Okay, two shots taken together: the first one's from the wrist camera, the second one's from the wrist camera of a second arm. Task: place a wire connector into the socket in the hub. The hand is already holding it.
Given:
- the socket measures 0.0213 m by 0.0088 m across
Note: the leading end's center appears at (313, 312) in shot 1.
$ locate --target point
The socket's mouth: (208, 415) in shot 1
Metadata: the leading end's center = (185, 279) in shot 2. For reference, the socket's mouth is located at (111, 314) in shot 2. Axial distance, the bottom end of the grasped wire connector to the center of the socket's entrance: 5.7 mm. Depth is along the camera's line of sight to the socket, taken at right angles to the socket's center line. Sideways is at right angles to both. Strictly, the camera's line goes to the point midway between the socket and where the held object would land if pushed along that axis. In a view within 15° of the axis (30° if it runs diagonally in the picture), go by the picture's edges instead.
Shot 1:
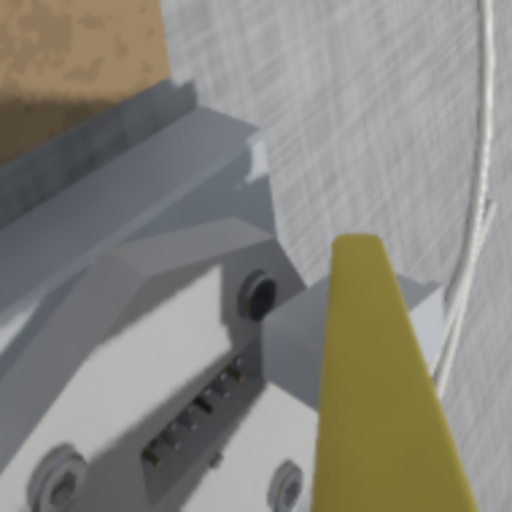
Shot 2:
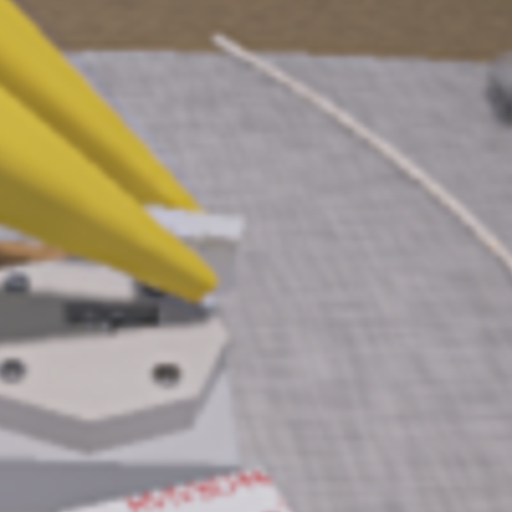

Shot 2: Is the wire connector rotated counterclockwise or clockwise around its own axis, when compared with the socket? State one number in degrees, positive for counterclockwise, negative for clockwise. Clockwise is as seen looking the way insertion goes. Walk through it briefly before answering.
Across its leading end, its midline runs from (138, 272) to (232, 286)
Matched to the socket, that would run from (138, 277) to (232, 280)
So it's rolled about 12° clockwise
Answer: -12
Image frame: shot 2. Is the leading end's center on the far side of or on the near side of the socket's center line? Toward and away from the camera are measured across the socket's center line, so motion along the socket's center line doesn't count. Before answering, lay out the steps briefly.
Shot 2: leading end at (185, 279), socket at (111, 314)
Shot 1: leading end at (313, 312), socket at (208, 415)
Let g be the gap along the axis, d the offset away from shot 2's camera, and s the offset to the right in shot 2
s ≈ 15.5 mm
In shot 2 it looks 8.9 mm out along the axis: 0.82 g + 0.57 d - 0.02 s = 8.9
In shot 1 it looks 5.9 mm out along the axis: 0.82 g - 0.47 d + 0.33 s = 5.9
Solving: g = 5.6 mm, d = 8.1 mm
Answer: Far side
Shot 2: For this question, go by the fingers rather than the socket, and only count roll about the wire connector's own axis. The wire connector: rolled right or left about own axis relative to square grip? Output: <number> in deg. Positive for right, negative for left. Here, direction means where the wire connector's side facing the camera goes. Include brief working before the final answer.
Across its leading end, its midline runs from (138, 272) to (232, 286)
Square in the fingers, that would run from (138, 277) to (232, 280)
So it's rolled about 12° left
Answer: -12
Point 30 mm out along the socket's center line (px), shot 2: (118, 193)
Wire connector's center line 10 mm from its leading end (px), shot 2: (188, 239)
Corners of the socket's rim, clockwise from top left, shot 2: (63, 302), (159, 305), (161, 328), (63, 325)
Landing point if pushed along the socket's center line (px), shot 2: (183, 300)
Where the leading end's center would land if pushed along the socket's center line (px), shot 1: (283, 295)
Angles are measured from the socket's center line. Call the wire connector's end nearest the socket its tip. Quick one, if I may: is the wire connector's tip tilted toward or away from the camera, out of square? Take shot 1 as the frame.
Away
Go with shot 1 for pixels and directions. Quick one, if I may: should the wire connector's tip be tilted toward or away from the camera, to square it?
Toward
